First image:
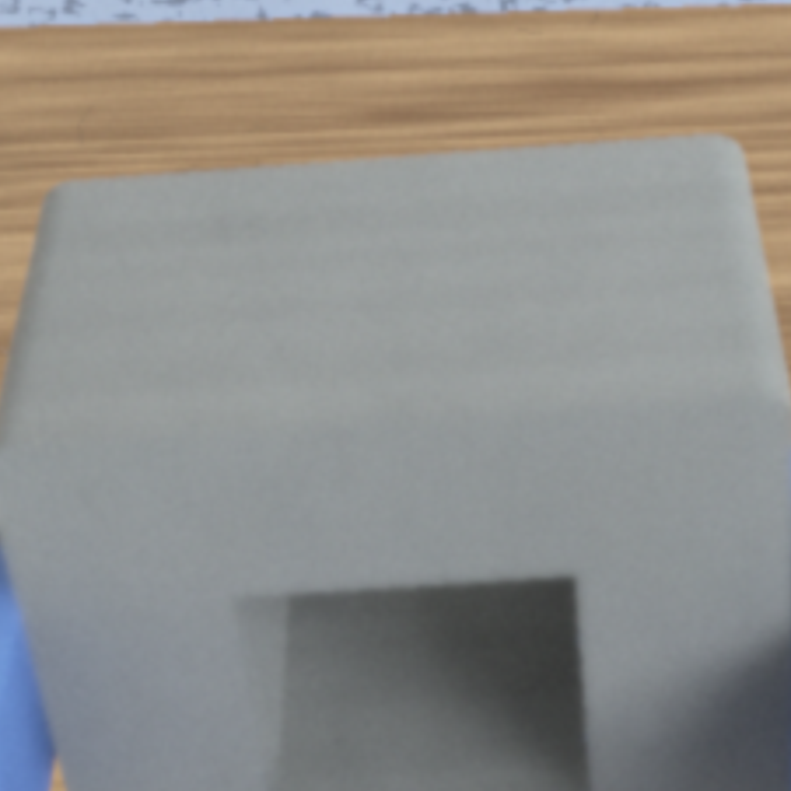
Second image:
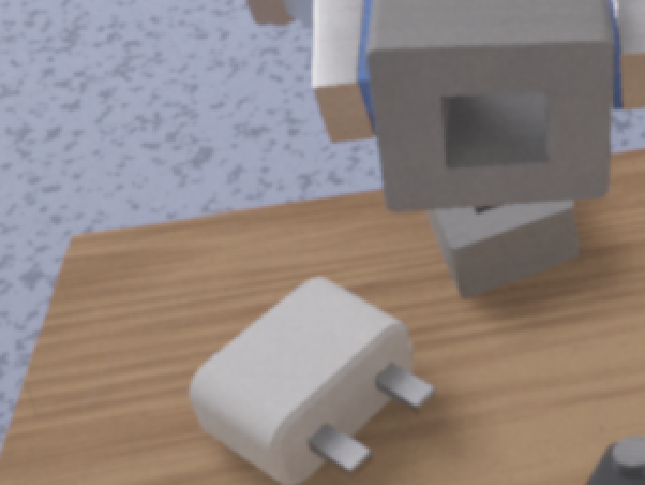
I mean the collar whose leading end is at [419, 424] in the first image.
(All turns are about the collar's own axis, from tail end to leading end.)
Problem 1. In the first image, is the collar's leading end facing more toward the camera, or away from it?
Away

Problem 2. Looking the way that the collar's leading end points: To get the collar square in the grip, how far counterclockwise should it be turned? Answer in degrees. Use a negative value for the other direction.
-5
